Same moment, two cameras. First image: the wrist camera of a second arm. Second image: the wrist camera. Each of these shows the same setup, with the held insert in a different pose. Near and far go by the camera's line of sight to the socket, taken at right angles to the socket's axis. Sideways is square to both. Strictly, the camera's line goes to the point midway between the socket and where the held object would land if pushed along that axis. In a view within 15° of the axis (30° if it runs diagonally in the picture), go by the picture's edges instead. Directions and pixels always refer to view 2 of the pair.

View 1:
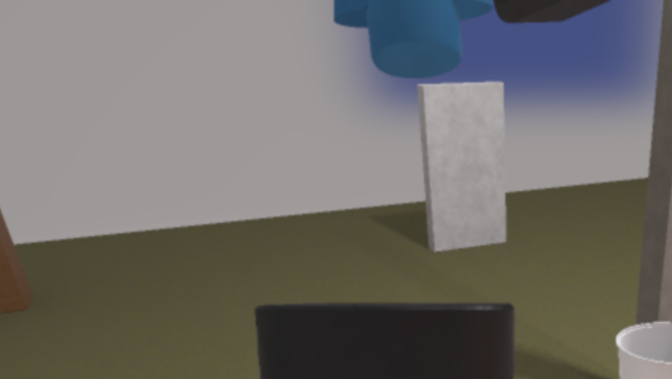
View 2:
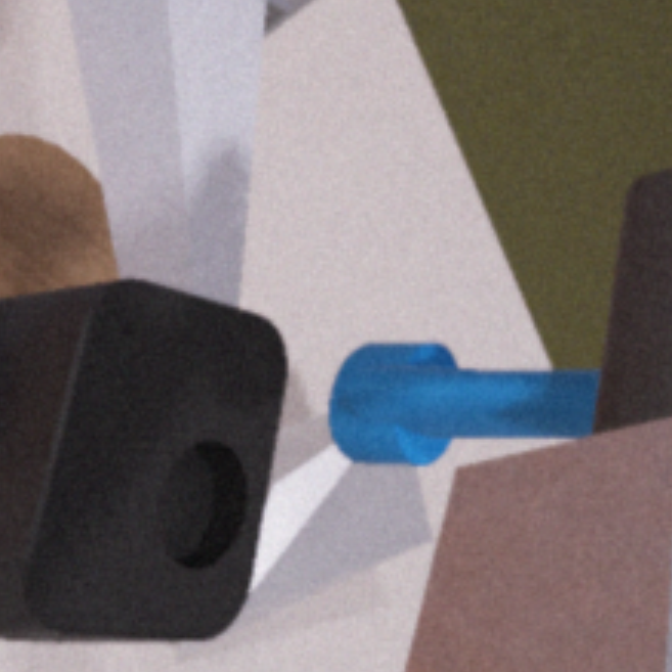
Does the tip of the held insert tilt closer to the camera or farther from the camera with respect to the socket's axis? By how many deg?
3.8 degrees closer

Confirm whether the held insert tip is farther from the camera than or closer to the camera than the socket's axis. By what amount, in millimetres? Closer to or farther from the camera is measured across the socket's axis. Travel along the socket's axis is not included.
8.4 mm closer

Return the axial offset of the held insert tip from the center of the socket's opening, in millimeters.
31.4

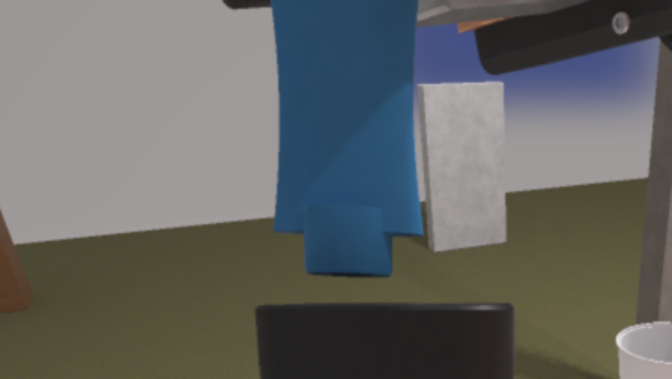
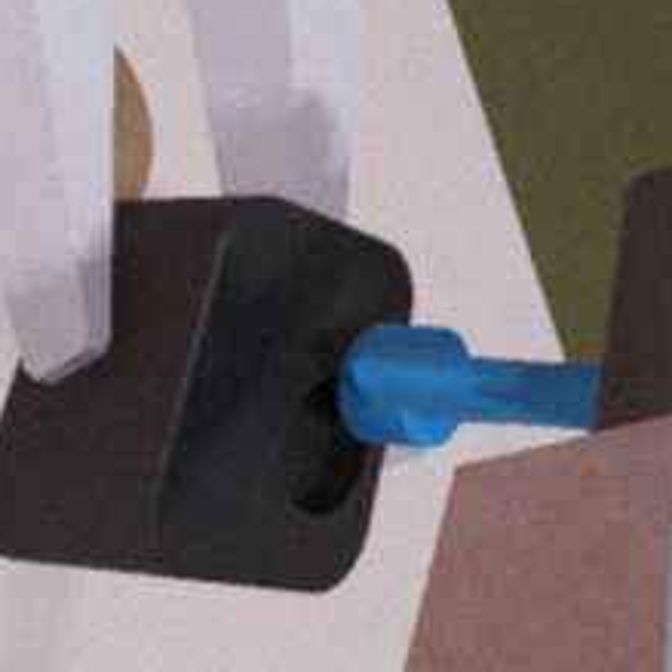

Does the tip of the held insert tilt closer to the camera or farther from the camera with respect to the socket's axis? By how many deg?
1.6 degrees farther

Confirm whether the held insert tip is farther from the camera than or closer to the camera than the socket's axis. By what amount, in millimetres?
1.4 mm farther

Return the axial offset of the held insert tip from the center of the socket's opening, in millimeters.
4.0

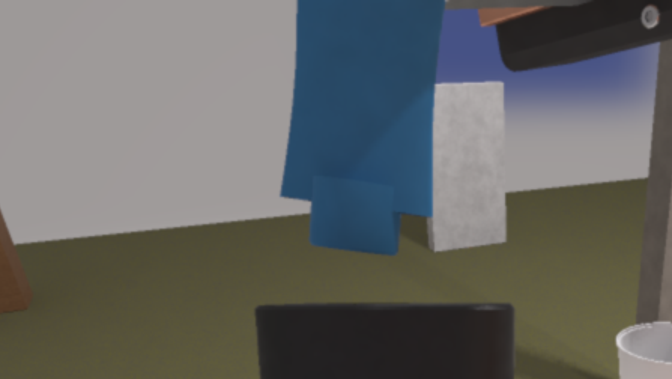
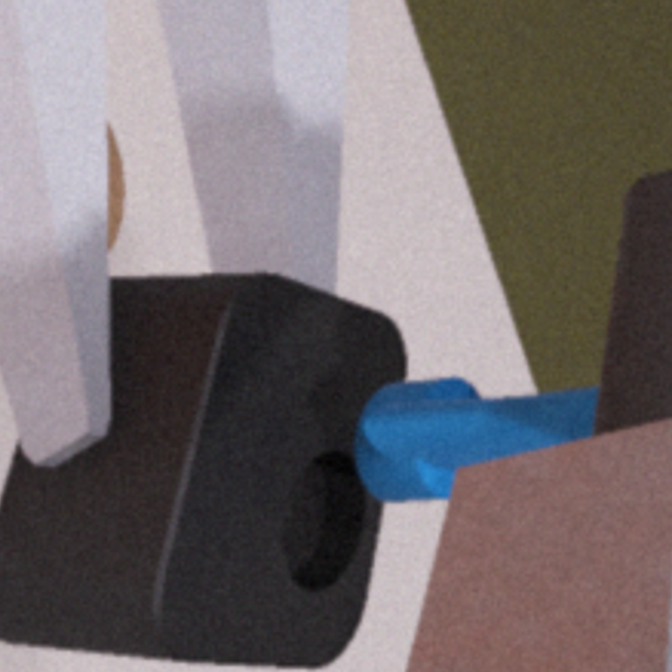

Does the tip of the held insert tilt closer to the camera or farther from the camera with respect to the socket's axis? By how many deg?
7.1 degrees farther

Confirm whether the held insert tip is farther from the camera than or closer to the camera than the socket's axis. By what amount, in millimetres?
0.3 mm farther

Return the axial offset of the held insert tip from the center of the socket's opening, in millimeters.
7.3

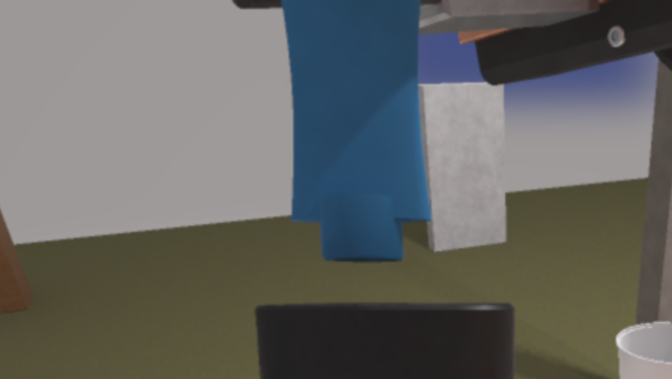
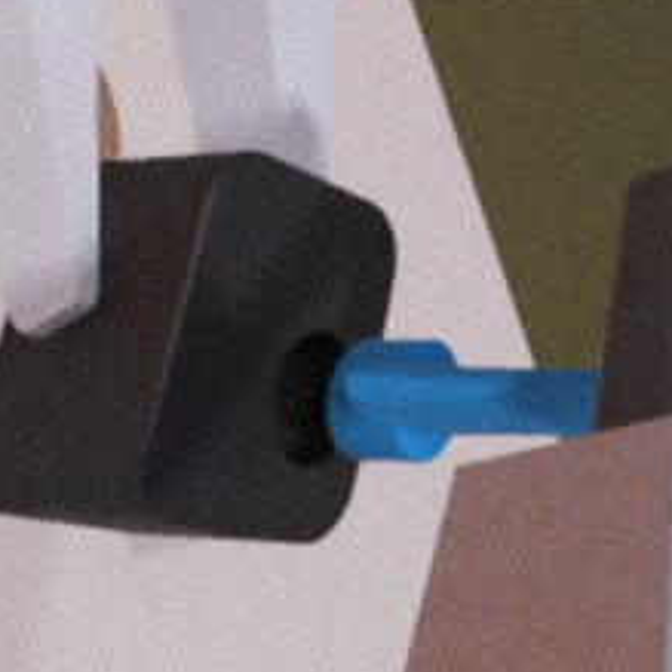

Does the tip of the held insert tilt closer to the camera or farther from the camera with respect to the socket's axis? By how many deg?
0.3 degrees closer

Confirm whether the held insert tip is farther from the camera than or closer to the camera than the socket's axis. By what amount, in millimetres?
0.0 mm

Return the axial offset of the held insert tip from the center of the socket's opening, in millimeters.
6.4

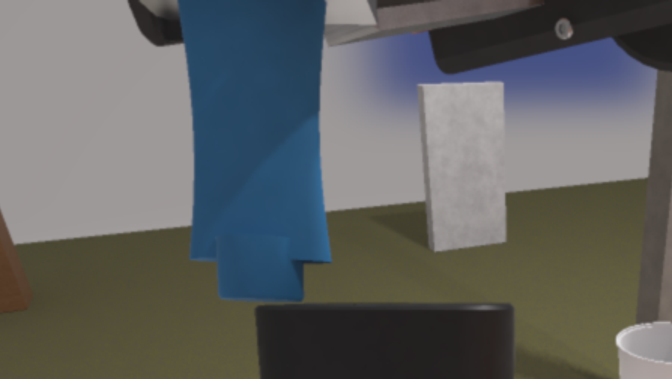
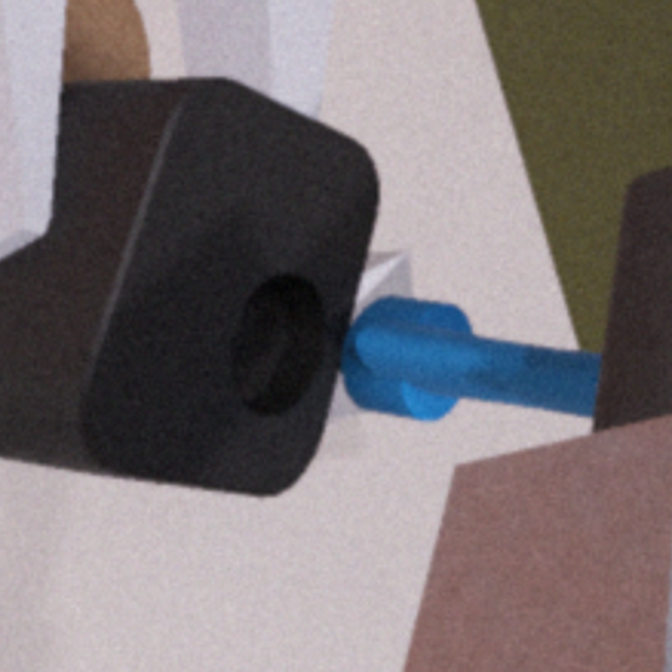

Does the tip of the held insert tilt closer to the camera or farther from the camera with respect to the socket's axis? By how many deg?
1.6 degrees farther

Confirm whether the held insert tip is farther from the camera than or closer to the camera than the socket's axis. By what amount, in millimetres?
15.0 mm farther

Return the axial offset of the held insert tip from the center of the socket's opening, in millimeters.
0.5
